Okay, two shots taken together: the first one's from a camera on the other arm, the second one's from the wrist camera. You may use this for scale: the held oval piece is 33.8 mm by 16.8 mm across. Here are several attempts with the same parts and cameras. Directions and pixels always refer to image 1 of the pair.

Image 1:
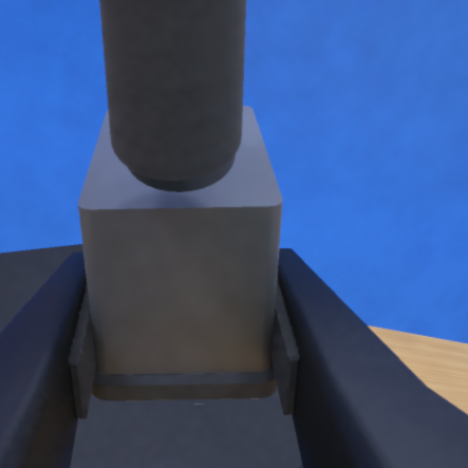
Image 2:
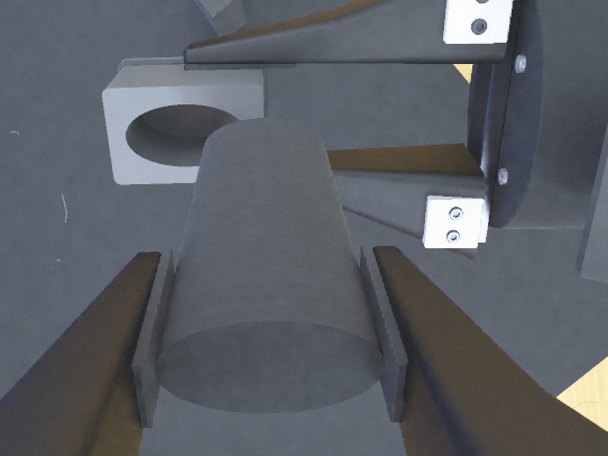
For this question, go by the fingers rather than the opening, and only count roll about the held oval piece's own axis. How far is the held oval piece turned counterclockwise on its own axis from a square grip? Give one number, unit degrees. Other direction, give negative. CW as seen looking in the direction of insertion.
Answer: 0
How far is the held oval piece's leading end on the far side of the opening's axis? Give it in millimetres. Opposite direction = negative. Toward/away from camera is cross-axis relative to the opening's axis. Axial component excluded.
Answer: -22.9
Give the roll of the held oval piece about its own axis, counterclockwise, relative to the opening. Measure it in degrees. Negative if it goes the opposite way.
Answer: 0
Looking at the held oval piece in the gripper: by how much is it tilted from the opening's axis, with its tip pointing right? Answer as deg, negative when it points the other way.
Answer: 0
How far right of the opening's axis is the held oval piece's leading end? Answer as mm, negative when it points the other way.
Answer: -0.5
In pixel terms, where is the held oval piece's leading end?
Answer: (176, 128)
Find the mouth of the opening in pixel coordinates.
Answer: (179, 147)

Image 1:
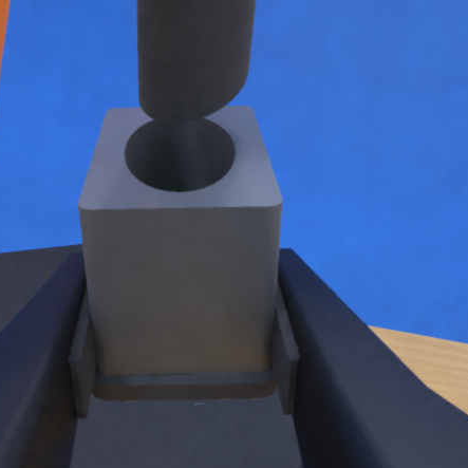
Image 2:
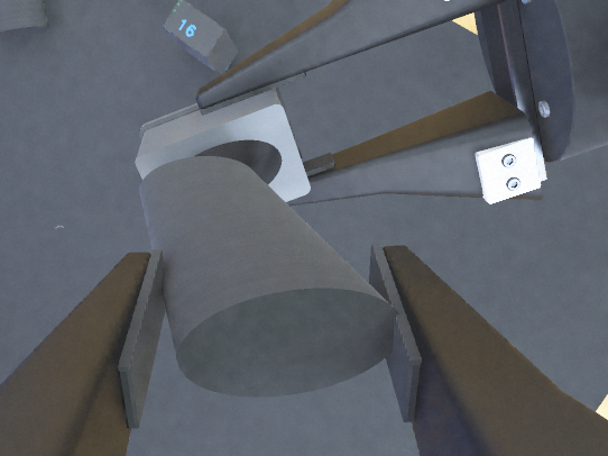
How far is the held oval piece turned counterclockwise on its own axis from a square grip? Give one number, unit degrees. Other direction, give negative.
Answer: +1
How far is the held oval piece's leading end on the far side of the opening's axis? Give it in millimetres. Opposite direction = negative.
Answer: +6.8
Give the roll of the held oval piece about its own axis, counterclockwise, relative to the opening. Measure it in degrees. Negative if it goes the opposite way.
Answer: -18
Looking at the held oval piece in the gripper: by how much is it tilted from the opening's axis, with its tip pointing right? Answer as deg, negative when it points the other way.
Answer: -3
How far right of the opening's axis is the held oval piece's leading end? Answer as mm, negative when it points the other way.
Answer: +3.0
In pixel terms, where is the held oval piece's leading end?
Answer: (196, 77)
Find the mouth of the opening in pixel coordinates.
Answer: (179, 147)

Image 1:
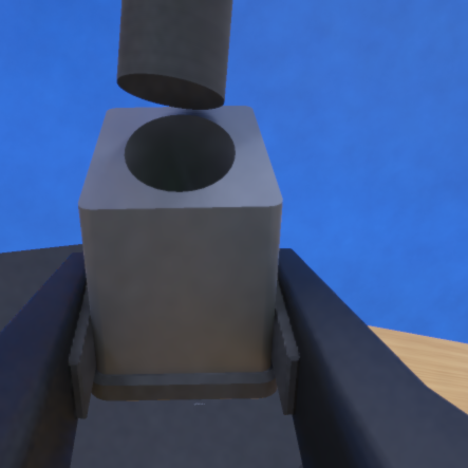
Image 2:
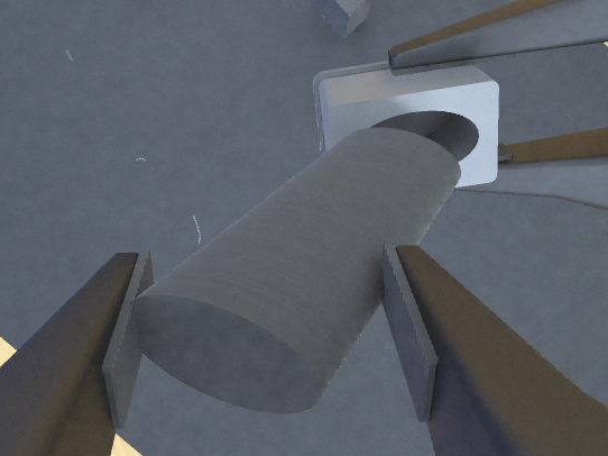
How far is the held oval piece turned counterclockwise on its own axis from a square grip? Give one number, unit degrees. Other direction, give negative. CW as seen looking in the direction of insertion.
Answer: -9
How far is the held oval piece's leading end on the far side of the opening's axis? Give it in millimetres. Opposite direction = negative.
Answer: +5.7
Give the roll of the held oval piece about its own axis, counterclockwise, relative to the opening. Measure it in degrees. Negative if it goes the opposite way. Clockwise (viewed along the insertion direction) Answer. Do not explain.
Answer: -15
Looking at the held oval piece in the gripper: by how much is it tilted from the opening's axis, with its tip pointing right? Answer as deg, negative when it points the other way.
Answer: -6
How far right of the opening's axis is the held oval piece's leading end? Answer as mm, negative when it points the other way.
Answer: -0.9
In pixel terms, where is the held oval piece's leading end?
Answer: (173, 94)
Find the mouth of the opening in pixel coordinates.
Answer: (179, 147)
